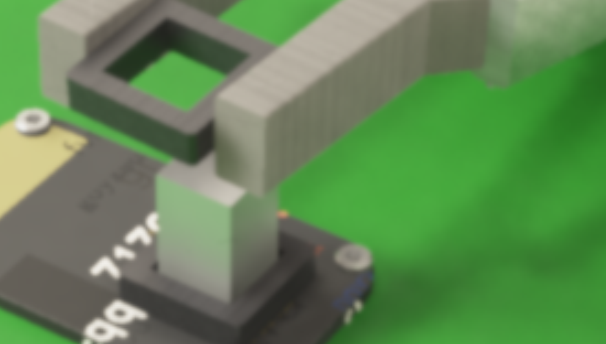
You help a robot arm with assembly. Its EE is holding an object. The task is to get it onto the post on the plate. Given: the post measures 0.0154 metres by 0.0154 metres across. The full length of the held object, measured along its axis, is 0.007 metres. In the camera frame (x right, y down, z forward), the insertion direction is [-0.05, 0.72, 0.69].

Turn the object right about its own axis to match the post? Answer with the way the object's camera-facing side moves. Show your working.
Across its bottom, its midline runs from (115, 67) to (242, 126)
Matched to the post, that would run from (113, 69) to (245, 124)
So it's rolled about 3° left
Answer: Yes
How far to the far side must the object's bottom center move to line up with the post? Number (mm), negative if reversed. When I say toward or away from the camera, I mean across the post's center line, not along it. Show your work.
Bottom at (178, 96), post at (217, 167)
Gap along the axis ≈ 21.0 mm
Pushed straight on, it lands at (180, 196)
Its miss has a component of 28.5 px to the near side
Scale that way ≈ 3.63 px/mm
Offset = 28.5 / 3.63 = 7.9 mm
Answer: +7.9
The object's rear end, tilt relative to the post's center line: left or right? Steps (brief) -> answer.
Bottom at (178, 96)
10 mm back along its center line: (175, 48)
If it were straight, that would be at (177, 46)
The difference has a component of 2.0 px left
At about 6.19 px/mm, that's 2.0 / 6.19 = 0.3 mm
Its rear end leans asin(0.3 / 10) = 2° that way, so its bottom points right
Answer: Left
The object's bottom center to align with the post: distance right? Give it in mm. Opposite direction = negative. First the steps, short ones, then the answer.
Bottom at (178, 96), post at (217, 167)
Gap along the axis ≈ 21.0 mm
Pushed straight on, it lands at (180, 196)
Its miss has a component of 37.8 px left
Scale that way ≈ 5.82 px/mm
Offset = 37.8 / 5.82 = 6.5 mm
Answer: +6.5
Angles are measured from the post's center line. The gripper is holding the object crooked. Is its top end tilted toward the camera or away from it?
toward
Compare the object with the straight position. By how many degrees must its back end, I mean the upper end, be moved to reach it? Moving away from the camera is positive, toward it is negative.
+3°
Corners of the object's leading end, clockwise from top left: (65, 109), (164, 27), (290, 84), (194, 170)
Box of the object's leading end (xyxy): [65, 27, 290, 170]
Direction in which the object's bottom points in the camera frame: [-0.02, 0.69, 0.72]
